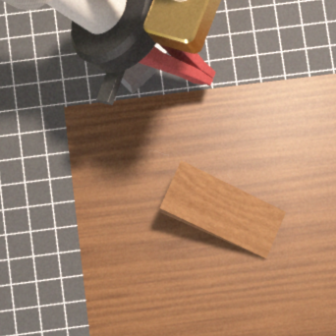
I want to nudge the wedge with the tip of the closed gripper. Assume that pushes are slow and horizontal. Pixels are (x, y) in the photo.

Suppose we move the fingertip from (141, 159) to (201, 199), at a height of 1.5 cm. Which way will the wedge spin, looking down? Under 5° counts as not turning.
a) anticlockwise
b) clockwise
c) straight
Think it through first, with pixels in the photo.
In the photo, it goes mostly right.
The center of mass is at (208, 204).
The push's line passes through the center of mass.
Pushing right, through the center of mass, slides it with almost no turn.
Answer: c
